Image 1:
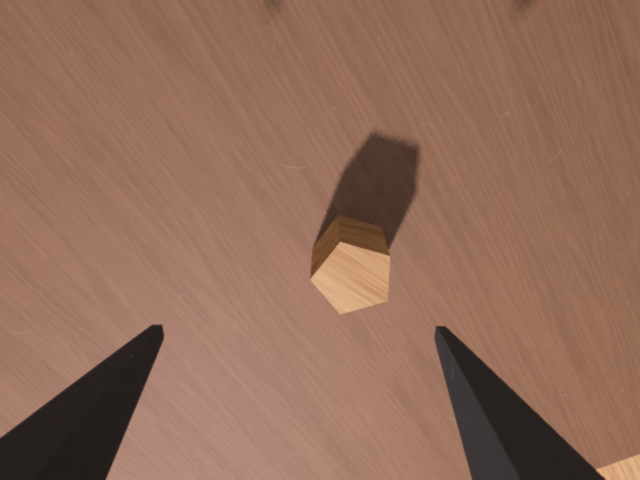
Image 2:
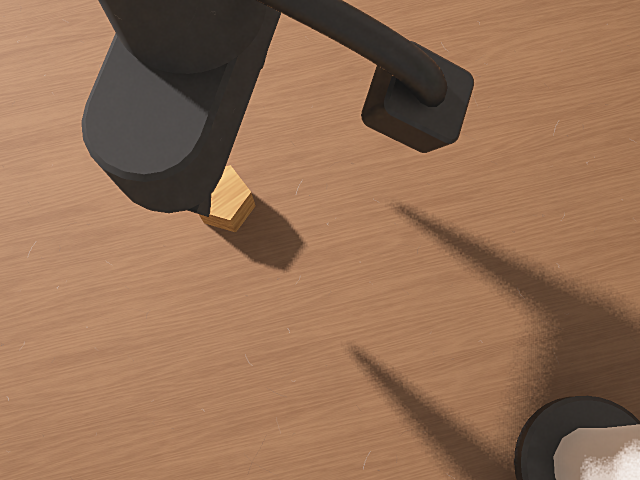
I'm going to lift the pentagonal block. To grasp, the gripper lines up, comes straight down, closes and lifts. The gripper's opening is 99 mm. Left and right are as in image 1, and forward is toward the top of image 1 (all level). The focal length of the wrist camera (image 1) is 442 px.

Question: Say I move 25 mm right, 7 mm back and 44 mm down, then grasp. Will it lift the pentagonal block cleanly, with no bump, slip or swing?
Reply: No.

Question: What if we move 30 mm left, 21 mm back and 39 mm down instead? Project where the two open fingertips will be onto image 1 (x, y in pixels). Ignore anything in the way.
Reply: (135, 317) and (347, 318)

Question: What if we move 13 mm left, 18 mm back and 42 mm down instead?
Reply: (171, 307) and (382, 308)

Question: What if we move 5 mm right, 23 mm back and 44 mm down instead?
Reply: (211, 315) and (418, 316)

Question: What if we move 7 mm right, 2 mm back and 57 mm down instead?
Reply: (218, 263) and (423, 264)
